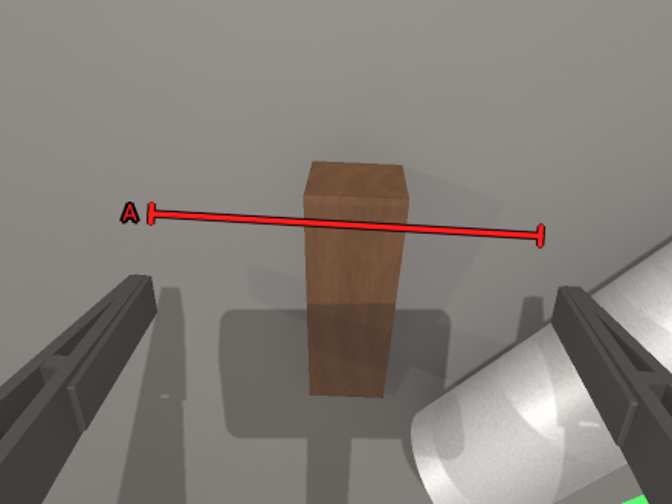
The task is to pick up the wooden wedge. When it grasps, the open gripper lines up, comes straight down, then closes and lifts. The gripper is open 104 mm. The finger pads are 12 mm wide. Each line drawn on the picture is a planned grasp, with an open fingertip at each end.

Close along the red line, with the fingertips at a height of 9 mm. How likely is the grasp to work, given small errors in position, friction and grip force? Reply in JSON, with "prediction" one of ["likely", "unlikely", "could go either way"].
{"prediction": "likely"}
